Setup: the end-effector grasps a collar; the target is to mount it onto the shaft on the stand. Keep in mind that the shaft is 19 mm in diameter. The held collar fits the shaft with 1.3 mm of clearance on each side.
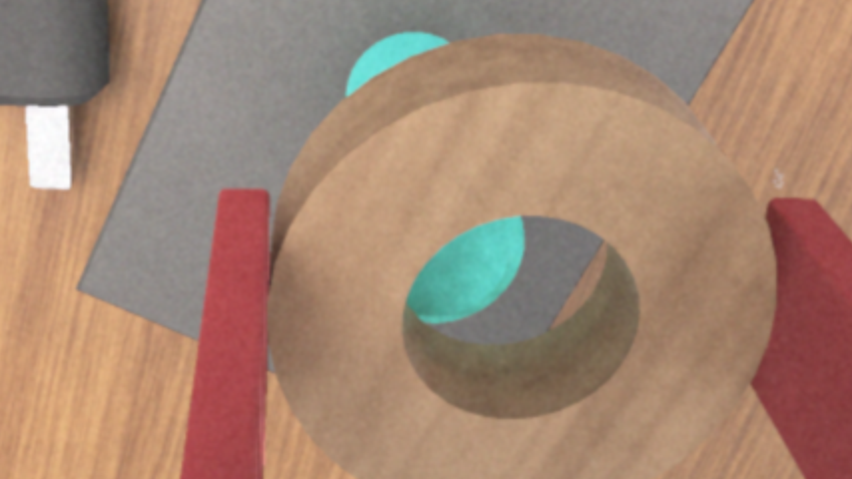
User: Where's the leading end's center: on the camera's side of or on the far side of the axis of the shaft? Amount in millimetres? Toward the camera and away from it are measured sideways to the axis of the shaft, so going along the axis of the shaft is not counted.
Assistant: Camera's side, 0.4 mm
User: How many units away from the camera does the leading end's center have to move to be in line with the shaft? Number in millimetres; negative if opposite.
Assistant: 0.4
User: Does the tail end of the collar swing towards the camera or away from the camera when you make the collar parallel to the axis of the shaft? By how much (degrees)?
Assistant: Towards, 4°
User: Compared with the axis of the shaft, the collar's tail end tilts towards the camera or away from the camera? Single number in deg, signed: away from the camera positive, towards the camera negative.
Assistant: 4
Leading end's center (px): (499, 253)
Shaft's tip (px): (434, 249)
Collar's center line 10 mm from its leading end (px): (515, 304)
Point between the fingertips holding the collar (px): (508, 272)
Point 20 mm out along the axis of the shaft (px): (448, 342)
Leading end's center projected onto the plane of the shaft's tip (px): (494, 234)
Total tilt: 4°
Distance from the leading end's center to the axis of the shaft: 6.4 mm
